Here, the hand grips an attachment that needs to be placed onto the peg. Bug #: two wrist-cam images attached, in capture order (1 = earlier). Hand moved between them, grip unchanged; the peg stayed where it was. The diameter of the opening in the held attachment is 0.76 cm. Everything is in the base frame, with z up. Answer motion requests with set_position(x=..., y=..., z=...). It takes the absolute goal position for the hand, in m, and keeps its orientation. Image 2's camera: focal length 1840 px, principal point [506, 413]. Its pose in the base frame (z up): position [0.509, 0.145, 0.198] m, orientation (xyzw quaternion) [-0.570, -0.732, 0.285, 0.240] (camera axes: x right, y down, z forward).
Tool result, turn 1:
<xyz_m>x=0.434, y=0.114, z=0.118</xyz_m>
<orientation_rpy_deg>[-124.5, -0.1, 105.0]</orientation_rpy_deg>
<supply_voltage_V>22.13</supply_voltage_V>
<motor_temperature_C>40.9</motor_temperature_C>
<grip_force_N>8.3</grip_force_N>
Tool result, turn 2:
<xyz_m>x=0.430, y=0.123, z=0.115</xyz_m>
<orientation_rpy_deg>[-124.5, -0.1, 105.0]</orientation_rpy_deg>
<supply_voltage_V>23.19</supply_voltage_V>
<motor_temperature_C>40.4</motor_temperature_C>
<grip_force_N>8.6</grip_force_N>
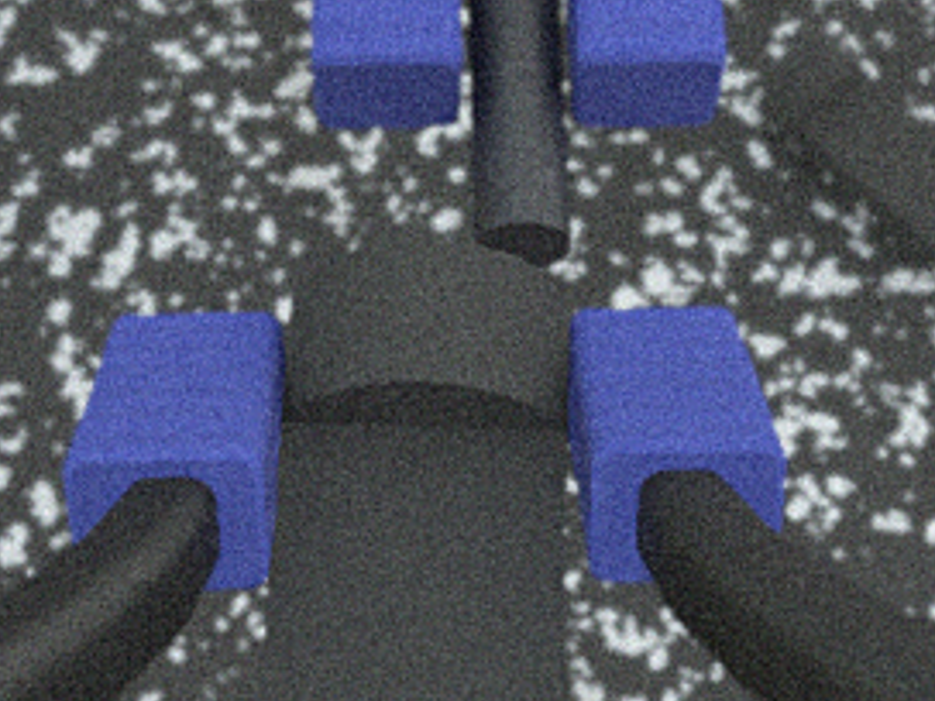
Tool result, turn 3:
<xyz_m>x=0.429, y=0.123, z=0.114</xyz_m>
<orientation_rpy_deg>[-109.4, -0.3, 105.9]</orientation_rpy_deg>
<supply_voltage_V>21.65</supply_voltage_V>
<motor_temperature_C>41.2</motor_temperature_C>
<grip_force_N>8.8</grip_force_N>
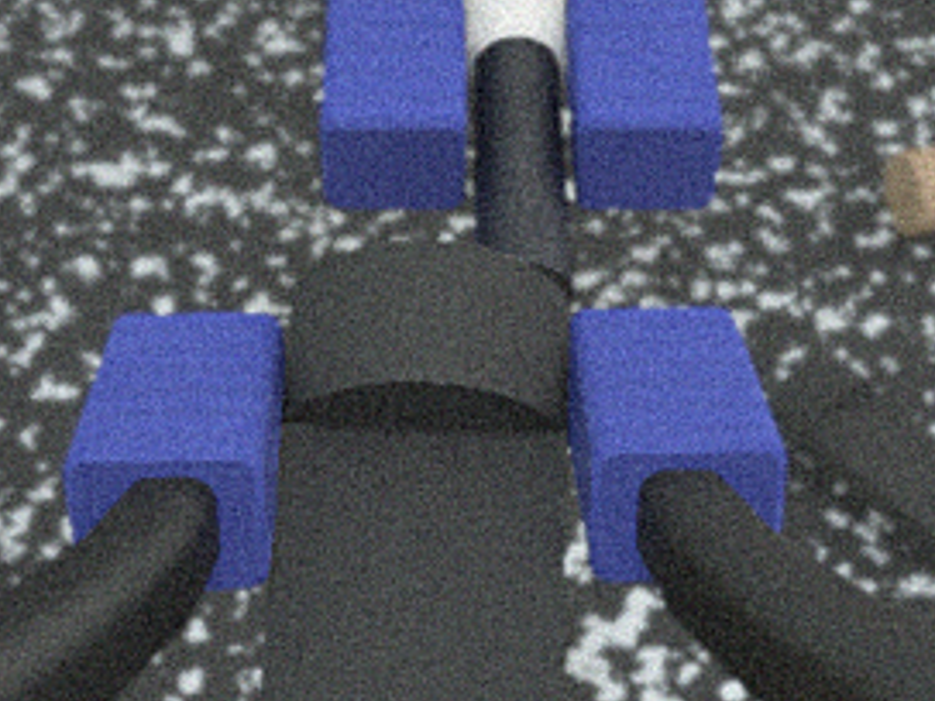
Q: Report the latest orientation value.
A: [-109.4, -0.3, 105.9]
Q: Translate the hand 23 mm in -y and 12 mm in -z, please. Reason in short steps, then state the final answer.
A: Now at x=0.429, y=0.123, z=0.114
Move by x=0.000, y=-0.023, z=-0.012
x: 0.429 + 0.000 = 0.429
y: 0.123 - 0.023 = 0.100
z: 0.114 - 0.012 = 0.102
Final answer: set_position(x=0.429, y=0.100, z=0.102)
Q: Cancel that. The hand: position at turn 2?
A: x=0.430, y=0.123, z=0.115
